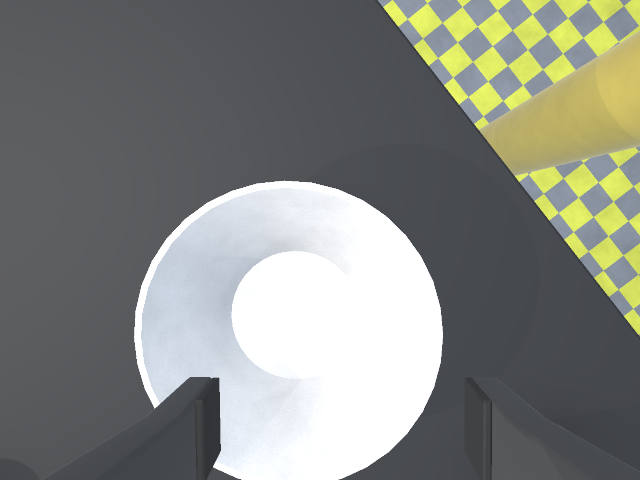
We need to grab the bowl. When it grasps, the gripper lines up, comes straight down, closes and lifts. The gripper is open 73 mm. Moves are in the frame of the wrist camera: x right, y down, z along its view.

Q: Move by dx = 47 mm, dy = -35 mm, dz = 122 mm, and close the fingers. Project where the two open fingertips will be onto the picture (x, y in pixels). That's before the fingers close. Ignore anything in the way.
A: (350, 271) and (484, 270)

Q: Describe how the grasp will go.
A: It swings in the fingers, since they grip too far from its center of mass.
